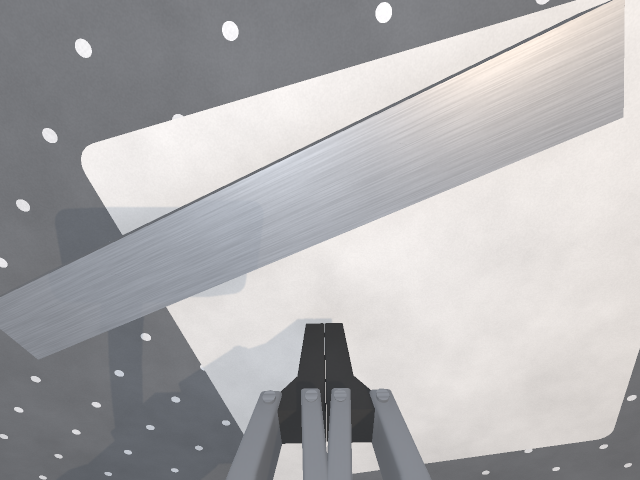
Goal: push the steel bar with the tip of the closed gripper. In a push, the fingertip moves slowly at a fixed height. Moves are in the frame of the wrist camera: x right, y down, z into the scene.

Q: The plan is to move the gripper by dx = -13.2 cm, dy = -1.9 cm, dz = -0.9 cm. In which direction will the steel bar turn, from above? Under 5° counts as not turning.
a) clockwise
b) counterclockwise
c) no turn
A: a
